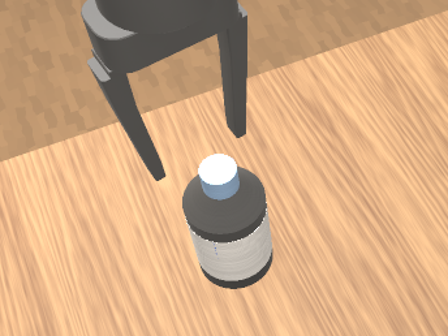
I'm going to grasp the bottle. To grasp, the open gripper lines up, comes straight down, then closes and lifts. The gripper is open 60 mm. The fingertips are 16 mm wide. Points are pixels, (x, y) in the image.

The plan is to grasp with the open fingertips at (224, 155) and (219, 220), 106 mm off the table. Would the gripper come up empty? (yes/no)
no
